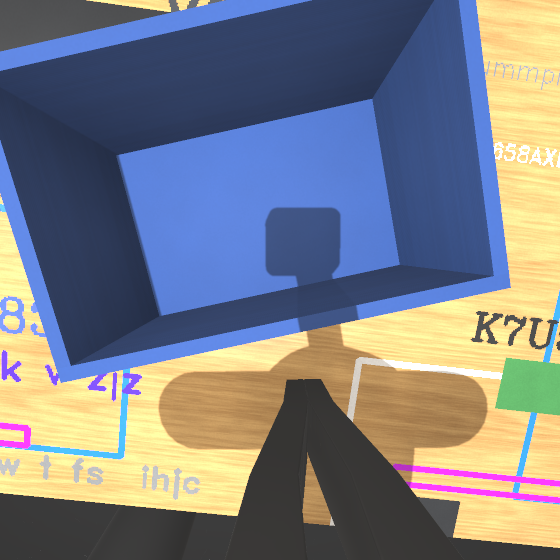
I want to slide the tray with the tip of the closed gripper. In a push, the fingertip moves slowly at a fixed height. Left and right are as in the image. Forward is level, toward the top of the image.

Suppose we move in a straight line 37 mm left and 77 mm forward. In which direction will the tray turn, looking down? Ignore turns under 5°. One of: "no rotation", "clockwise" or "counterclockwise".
clockwise

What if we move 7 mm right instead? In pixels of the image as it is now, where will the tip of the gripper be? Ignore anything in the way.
(317, 403)
